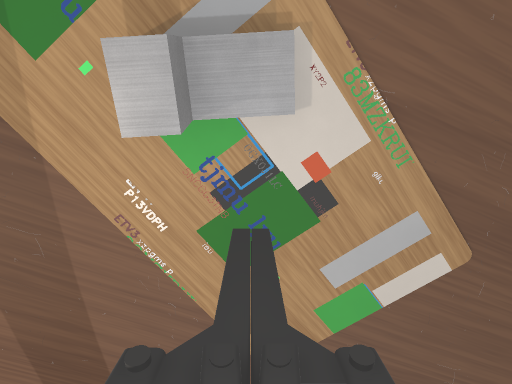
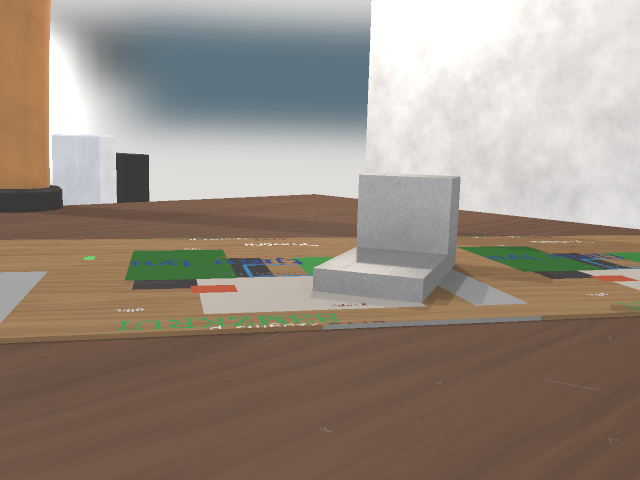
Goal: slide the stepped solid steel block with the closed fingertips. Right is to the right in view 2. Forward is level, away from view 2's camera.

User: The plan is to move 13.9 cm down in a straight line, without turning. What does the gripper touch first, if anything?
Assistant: Nothing
